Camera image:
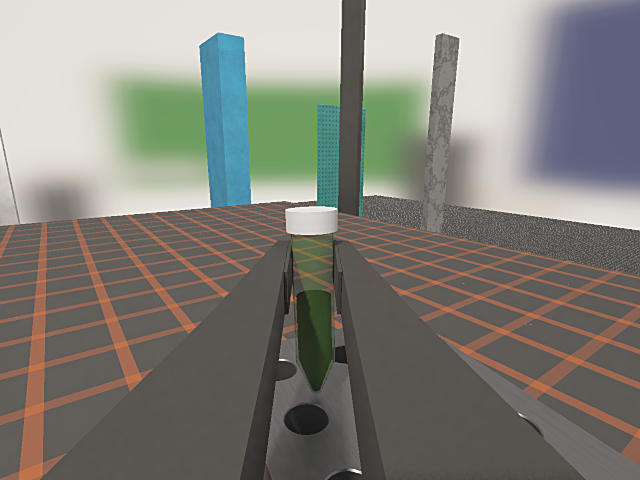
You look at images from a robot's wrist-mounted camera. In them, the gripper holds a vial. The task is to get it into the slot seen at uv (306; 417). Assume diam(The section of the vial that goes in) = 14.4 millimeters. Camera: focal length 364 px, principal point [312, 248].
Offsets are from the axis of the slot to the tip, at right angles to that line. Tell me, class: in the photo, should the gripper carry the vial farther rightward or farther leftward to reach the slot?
It should carry it farther leftward.
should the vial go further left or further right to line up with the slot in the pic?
further left
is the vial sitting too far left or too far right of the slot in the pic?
too far right
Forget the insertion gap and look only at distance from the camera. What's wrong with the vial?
Too far from the camera.
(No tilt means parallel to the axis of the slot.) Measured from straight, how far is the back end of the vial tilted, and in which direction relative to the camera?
3°, away from the camera
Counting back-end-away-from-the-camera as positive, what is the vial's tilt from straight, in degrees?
3 degrees
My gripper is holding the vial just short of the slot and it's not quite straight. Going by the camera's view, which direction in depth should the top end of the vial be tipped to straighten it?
Toward the camera
